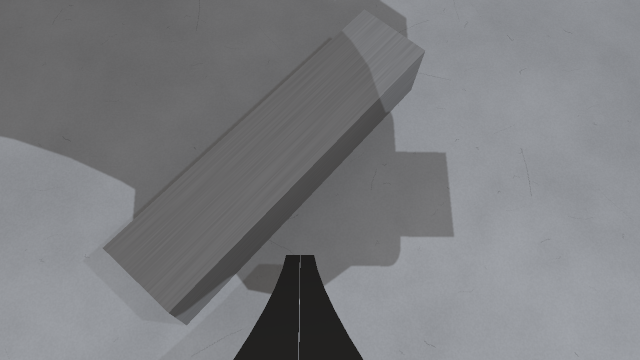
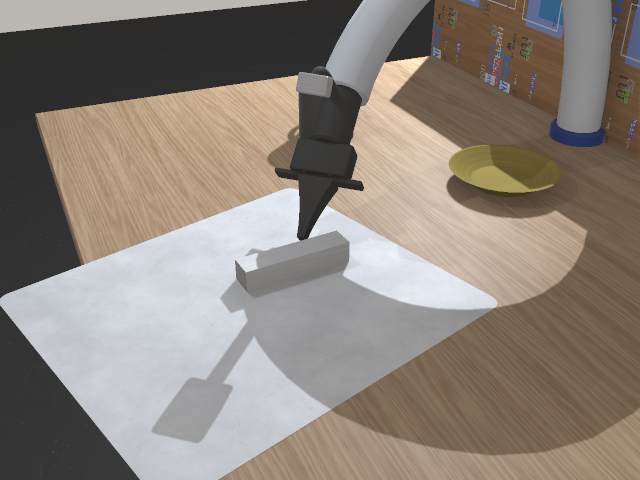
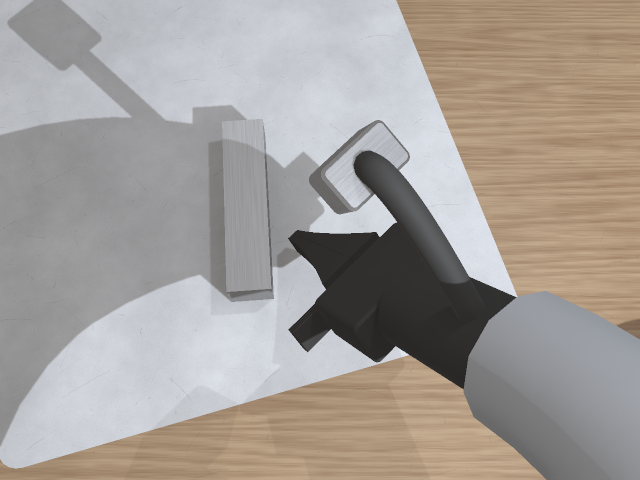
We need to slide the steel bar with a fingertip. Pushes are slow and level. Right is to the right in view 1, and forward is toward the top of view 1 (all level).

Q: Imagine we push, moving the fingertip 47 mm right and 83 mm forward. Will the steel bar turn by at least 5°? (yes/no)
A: no
